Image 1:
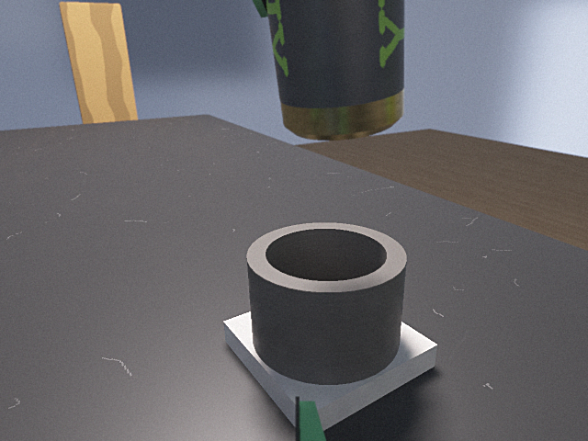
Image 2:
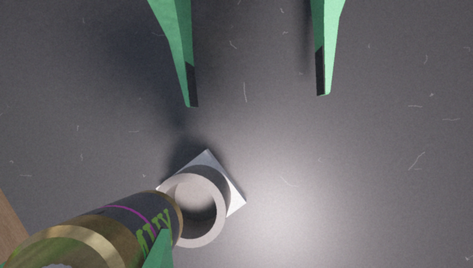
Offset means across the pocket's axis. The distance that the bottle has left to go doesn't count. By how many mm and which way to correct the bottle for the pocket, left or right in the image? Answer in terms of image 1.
4.5 mm left

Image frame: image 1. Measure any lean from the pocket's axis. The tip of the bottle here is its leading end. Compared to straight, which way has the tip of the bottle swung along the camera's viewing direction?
Away from the camera

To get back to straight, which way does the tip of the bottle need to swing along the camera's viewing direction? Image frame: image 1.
Toward the camera

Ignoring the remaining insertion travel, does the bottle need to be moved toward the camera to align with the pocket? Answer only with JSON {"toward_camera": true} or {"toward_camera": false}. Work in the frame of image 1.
{"toward_camera": false}

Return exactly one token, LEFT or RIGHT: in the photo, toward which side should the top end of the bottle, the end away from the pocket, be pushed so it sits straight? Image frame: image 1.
RIGHT

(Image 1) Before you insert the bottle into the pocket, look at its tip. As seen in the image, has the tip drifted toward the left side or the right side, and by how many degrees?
The right side, 5 degrees
